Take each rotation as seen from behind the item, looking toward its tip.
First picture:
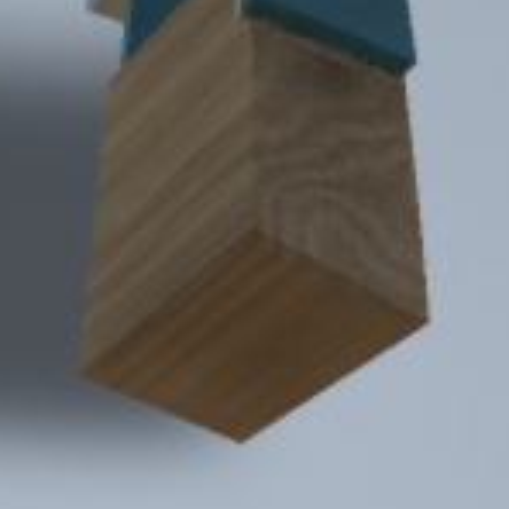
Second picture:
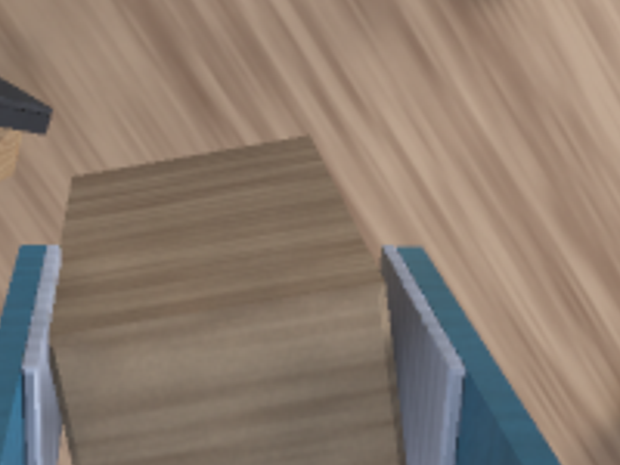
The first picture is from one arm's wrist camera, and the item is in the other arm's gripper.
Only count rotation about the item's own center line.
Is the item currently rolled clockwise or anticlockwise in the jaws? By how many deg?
anticlockwise, 10 deg

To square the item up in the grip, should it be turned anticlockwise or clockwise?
clockwise
